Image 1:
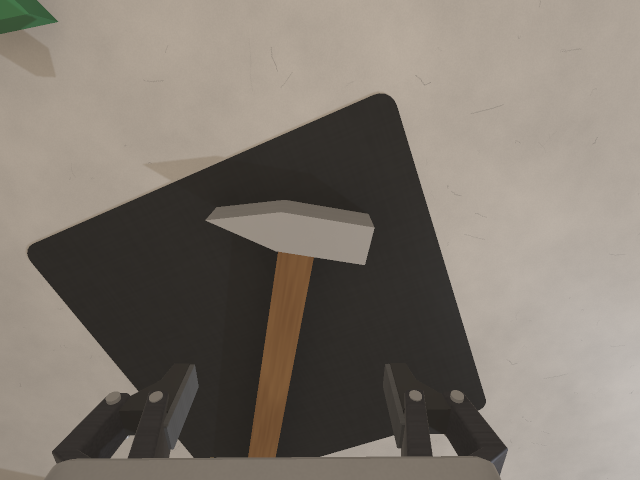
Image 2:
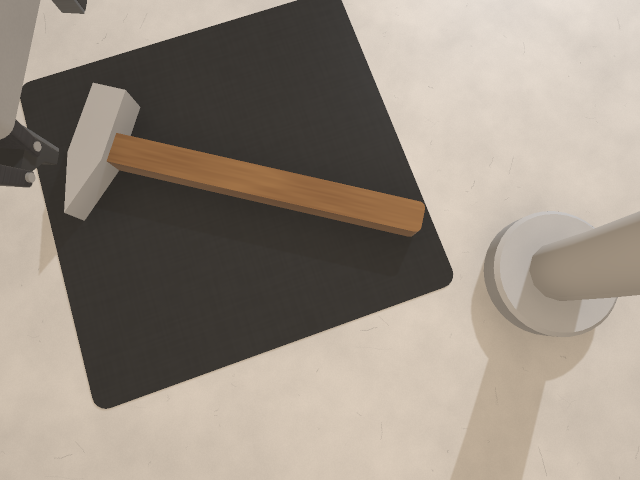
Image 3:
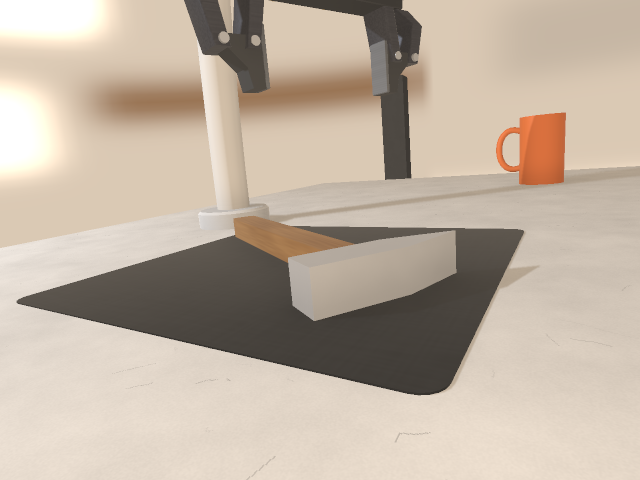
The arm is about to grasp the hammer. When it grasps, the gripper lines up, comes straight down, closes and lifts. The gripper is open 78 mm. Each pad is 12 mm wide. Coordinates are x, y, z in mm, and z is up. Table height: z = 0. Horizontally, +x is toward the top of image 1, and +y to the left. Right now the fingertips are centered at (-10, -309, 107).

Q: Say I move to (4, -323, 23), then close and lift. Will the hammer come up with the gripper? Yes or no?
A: No

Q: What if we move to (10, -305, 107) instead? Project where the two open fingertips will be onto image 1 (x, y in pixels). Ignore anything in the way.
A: (179, 335) and (376, 335)

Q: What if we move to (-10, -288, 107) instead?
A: (147, 375) and (334, 374)

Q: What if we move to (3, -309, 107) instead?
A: (192, 350) and (385, 349)

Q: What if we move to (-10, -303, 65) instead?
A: (211, 315) and (358, 315)
